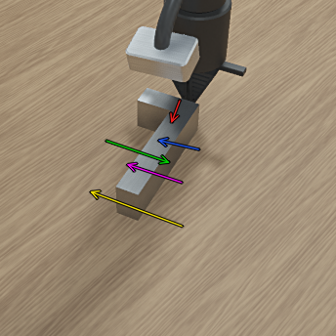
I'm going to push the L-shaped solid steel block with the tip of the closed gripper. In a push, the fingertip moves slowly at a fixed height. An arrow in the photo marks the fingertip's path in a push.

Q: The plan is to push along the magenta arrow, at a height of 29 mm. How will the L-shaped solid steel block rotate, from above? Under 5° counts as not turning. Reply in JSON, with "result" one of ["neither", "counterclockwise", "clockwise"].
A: {"result": "clockwise"}
